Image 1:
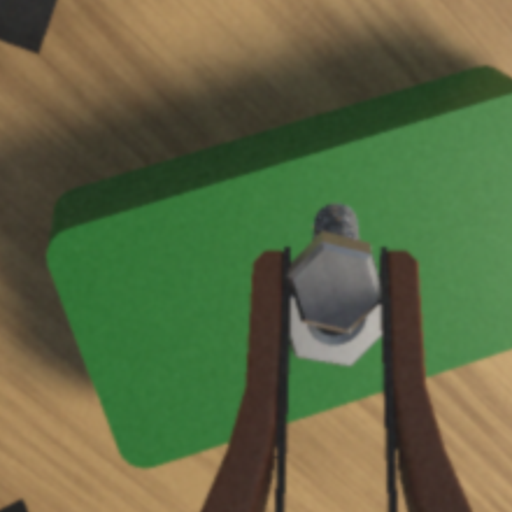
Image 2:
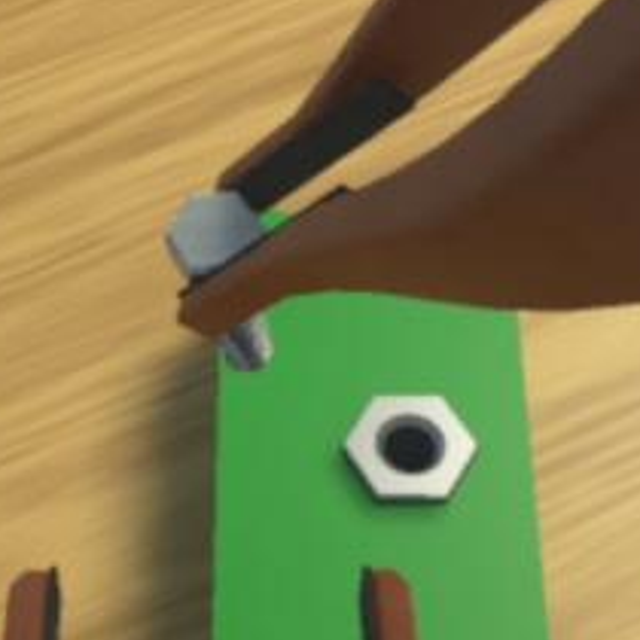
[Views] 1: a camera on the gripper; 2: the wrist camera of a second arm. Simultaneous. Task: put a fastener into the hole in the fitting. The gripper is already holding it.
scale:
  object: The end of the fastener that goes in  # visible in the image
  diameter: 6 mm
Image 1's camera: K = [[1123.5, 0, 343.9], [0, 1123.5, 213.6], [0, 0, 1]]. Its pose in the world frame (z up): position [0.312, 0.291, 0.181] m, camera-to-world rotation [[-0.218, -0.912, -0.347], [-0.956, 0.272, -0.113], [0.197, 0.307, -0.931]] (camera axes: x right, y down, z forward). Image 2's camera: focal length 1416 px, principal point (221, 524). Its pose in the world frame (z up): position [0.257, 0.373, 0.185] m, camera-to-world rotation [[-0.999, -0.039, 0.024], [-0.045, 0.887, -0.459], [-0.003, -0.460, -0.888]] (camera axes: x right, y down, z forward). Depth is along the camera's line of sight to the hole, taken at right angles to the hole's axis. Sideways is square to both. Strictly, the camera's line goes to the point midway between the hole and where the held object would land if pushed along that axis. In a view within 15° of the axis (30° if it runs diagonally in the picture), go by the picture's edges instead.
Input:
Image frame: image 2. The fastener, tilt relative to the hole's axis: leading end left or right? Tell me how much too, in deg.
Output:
right, 6 degrees

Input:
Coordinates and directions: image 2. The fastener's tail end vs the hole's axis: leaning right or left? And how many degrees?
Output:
left, 6 degrees

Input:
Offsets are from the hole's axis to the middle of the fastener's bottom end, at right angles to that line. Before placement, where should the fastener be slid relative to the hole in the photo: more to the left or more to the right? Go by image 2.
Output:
It should be slid more to the right.

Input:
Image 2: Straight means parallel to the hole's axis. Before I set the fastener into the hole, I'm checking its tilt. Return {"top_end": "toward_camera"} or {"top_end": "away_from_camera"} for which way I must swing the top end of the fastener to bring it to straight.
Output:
{"top_end": "away_from_camera"}

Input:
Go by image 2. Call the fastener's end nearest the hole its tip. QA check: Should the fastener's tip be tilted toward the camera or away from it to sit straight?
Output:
The tip should be tilted 10° toward the camera.
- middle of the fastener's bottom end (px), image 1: (335, 224)
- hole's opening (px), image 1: (336, 317)
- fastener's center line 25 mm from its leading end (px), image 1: (335, 277)
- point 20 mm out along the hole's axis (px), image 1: (364, 373)
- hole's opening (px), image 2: (410, 444)
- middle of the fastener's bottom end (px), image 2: (248, 352)
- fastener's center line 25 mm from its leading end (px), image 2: (220, 251)
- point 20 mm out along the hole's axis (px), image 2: (429, 359)
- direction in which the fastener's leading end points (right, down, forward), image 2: [0.14, 0.31, 0.94]
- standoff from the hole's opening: 18.3 mm
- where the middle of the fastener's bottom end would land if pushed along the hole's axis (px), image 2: (246, 430)
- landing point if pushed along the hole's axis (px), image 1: (312, 185)
